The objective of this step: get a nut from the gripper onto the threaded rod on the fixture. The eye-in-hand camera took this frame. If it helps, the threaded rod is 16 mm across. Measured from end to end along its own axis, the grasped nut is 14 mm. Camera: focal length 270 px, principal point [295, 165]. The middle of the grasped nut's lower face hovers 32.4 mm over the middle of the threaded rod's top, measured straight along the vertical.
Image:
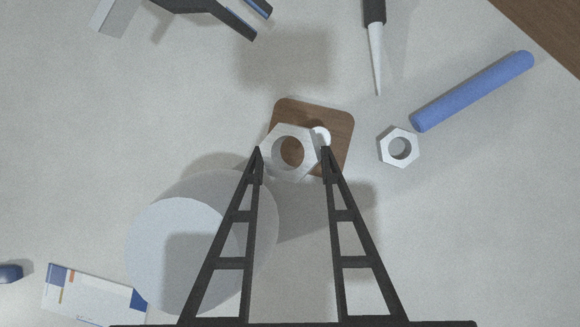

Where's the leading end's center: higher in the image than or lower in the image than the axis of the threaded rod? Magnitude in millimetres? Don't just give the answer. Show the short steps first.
Leading end at [295, 151], threaded rod at [318, 138]
Gap along the axis ≈ 32.4 mm
Pushed straight on, it lands at [299, 150]
Its miss has a component of 12.5 px down in the image
Scale that way ≈ 1.59 px/mm
Offset = 12.5 / 1.59 = 7.9 mm
Final answer: Lower, 7.9 mm

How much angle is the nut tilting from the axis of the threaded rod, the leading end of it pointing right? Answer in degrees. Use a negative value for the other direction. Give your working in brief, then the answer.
Leading end at [295, 151]
10 mm back along its center line: [289, 152]
If it were straight, that would be at [293, 151]
The difference has a component of 3.9 px left
At about 2.08 px/mm, that's 3.9 / 2.08 = 1.9 mm
Its rear end leans asin(1.9 / 10) = 11° that way, so its leading end points right
Final answer: +11
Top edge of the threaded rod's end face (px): [318, 126]
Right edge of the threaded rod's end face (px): [330, 138]
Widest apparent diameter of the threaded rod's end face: 23 px
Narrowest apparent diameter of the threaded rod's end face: 23 px
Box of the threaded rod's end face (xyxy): [307, 126, 330, 149]
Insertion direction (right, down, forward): [0.09, -0.05, 0.99]
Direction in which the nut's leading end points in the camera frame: [0.27, -0.12, 0.95]
